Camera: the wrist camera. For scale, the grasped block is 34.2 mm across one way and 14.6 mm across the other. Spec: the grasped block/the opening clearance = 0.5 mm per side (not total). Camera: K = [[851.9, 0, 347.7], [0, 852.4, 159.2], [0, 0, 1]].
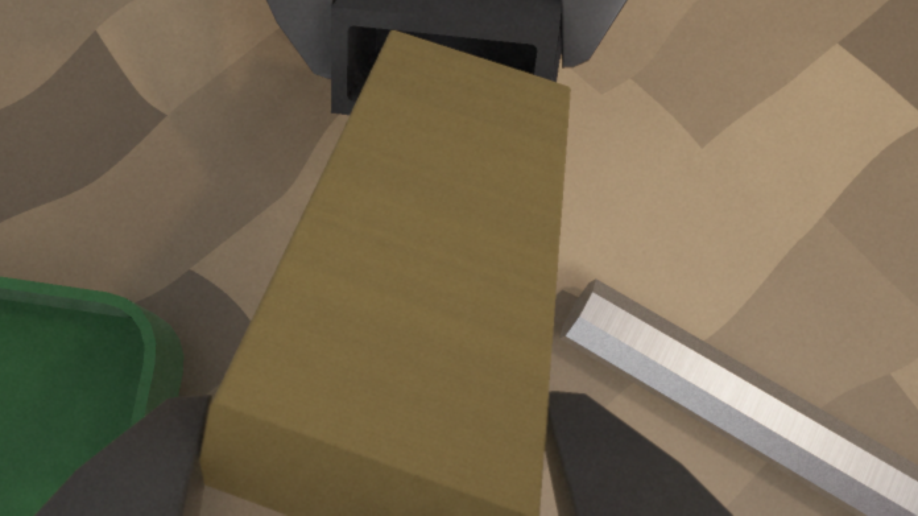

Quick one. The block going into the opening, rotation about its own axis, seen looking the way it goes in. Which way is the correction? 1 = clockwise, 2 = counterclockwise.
2

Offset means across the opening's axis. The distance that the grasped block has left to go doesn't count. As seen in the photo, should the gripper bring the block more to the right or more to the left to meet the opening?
It should bring it more to the left.

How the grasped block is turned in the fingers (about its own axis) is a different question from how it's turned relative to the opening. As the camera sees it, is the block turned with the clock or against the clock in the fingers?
with

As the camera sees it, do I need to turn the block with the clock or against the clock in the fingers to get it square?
against

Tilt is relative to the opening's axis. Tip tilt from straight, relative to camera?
4° toward the camera.

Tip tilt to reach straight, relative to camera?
4° away from the camera.
